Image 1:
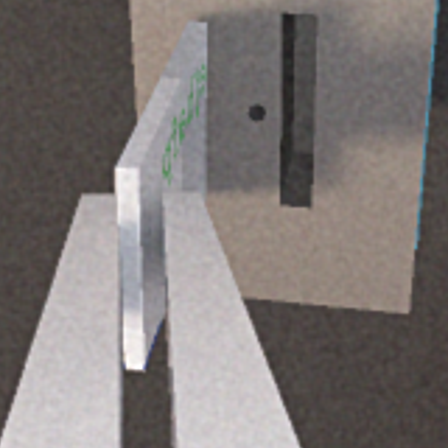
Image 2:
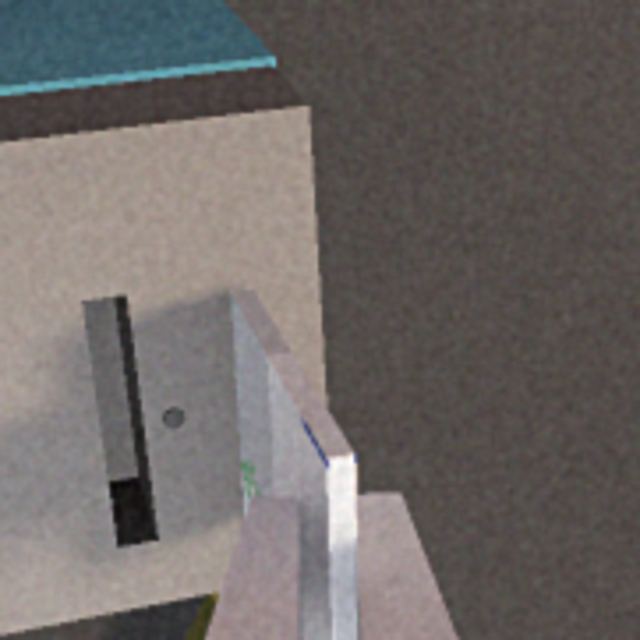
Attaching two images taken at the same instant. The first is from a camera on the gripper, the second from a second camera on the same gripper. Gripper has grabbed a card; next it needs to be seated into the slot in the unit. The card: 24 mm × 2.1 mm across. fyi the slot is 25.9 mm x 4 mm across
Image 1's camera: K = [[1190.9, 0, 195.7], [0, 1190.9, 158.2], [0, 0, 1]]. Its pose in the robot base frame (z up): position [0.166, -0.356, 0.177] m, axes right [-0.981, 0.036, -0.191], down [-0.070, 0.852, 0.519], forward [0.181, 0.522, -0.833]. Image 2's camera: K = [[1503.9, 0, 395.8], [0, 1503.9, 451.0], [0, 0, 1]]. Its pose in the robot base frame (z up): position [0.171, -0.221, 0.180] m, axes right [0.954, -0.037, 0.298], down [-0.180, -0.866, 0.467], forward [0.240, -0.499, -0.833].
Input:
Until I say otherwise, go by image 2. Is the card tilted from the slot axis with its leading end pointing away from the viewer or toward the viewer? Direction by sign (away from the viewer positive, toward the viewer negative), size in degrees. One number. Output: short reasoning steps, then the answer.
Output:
Leading end at (248, 408)
30 mm back along its center line: (337, 581)
If it were straight, that would be at (332, 581)
The difference has a component of 1.2 px away from the viewer
At about 10.46 px/mm, that's 1.2 / 10.46 = 0.1 mm
Its rear end leans asin(0.1 / 30) = 0° that way
So: 0
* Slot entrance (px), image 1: (297, 115)
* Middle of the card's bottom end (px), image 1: (198, 113)
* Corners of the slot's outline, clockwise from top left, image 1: (282, 12), (317, 14), (312, 208), (279, 205)
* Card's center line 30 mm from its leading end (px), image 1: (135, 263)
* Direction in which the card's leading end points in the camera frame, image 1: [0.20, -0.52, 0.83]
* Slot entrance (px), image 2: (122, 426)
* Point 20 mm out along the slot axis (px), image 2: (158, 538)
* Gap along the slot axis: 1.0 mm
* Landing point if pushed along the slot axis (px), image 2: (246, 404)
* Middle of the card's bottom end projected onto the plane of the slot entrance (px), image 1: (199, 109)
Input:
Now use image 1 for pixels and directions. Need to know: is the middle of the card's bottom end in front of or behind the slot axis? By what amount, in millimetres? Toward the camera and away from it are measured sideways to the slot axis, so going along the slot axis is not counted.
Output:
Behind, 3.3 mm
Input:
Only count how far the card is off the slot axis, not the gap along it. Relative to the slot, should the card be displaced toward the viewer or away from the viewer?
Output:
Toward the viewer
